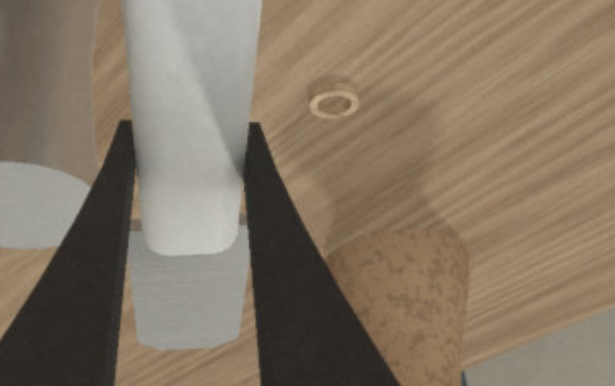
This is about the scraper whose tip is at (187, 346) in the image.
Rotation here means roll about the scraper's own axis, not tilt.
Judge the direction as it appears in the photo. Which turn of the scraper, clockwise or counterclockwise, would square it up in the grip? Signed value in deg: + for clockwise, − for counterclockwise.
4.6

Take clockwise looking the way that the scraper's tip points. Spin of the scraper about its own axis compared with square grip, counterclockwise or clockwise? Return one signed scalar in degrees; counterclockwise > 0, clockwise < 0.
4.6

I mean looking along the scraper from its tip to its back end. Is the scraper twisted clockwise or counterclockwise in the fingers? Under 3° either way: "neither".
clockwise
